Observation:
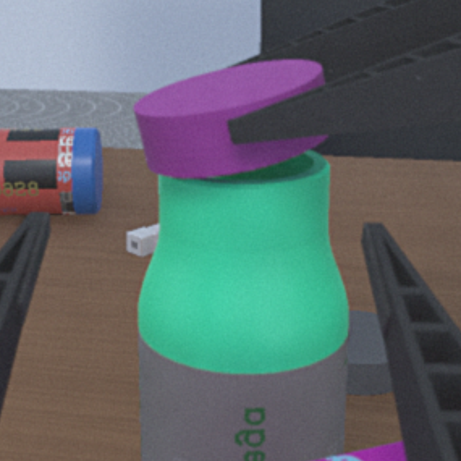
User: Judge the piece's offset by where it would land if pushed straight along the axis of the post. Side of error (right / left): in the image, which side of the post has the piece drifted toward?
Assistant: Left
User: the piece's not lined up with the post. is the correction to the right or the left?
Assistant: to the right
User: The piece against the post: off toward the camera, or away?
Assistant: toward the camera
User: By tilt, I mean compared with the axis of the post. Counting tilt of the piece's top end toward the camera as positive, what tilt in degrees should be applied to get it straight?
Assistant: -2°
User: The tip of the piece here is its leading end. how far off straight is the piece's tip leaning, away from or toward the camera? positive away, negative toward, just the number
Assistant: +2°
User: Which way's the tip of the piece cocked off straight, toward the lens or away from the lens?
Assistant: Away
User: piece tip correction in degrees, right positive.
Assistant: -12
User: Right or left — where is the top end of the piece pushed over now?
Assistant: It is pushed over to the left.
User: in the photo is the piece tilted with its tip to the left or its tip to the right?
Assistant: right
